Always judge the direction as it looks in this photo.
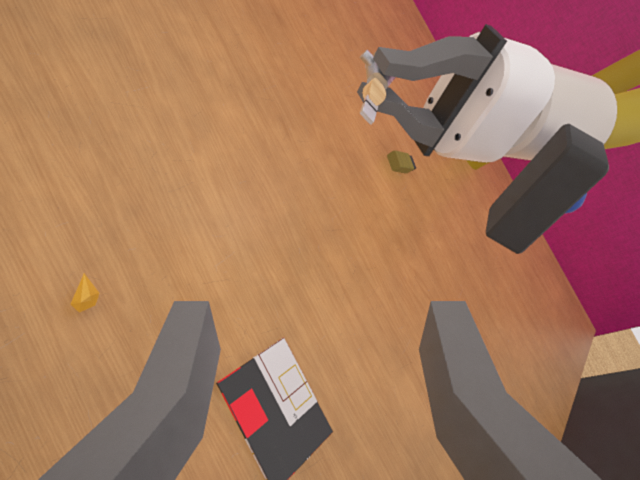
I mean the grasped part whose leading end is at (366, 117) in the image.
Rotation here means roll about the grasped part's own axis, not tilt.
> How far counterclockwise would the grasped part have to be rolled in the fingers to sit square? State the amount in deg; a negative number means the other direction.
22
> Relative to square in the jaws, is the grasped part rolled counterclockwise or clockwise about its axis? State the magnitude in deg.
22° clockwise
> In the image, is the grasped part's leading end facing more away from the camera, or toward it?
toward
